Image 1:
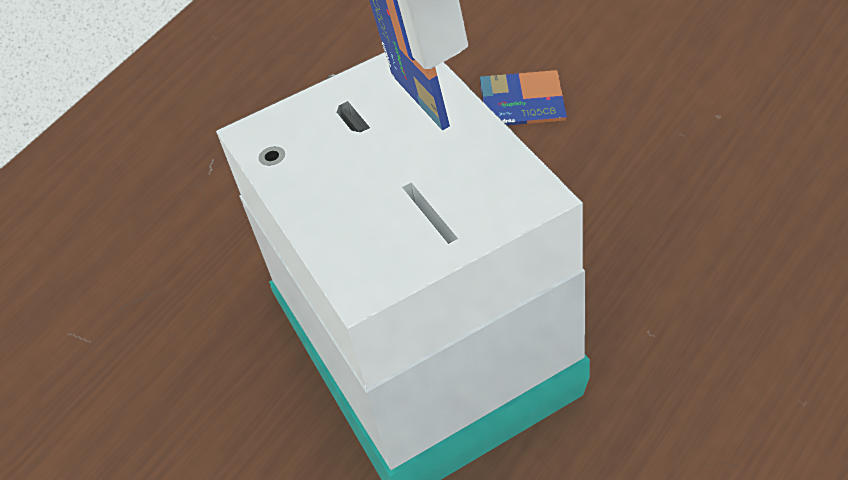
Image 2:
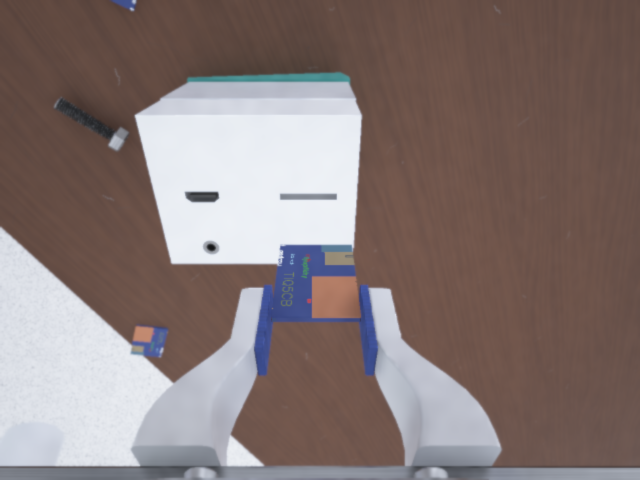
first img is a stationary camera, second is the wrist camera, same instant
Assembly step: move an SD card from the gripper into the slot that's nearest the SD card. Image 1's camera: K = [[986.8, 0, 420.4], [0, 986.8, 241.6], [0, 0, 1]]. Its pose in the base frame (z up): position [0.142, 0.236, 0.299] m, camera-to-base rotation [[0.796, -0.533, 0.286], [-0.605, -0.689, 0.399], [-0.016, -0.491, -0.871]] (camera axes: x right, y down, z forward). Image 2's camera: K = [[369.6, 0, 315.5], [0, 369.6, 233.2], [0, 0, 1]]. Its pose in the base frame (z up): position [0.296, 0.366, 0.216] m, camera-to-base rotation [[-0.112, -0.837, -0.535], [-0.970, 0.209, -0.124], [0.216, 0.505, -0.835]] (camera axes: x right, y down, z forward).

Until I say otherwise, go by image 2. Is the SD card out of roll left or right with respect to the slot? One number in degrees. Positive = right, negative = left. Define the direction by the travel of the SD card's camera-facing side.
0.0

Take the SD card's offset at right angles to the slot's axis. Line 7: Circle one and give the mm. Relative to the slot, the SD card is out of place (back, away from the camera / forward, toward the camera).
Forward, toward the camera, 1.4 mm

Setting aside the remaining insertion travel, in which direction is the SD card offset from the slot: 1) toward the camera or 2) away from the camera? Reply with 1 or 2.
1

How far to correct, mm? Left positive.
3.2 mm

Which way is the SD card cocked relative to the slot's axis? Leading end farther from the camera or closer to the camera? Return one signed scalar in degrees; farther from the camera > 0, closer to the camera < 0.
-4.7

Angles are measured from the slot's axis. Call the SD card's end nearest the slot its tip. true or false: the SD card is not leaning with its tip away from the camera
true

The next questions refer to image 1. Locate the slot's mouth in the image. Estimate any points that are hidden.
(429, 212)

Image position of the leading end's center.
(420, 100)

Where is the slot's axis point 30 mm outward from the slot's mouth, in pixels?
(414, 131)

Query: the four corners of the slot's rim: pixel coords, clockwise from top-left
(401, 187), (411, 182), (458, 238), (448, 244)

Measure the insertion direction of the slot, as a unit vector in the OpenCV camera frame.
[0.12, 0.64, 0.76]

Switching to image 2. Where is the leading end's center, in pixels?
(316, 246)

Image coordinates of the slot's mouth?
(308, 196)

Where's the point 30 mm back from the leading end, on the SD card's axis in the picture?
(316, 314)

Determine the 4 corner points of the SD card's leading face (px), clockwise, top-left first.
(280, 243), (351, 243), (351, 248), (280, 248)

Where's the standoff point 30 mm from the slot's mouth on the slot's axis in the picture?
(307, 232)

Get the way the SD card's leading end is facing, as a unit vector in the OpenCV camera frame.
[0.00, -0.59, 0.81]

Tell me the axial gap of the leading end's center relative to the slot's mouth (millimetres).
41.5 mm

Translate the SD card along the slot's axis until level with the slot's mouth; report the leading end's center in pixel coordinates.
(315, 194)

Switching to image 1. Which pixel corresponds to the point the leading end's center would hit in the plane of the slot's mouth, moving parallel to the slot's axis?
(439, 217)

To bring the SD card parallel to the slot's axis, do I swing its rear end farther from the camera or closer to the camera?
Farther

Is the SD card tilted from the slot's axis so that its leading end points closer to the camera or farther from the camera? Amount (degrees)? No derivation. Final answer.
Farther, 1.7 degrees
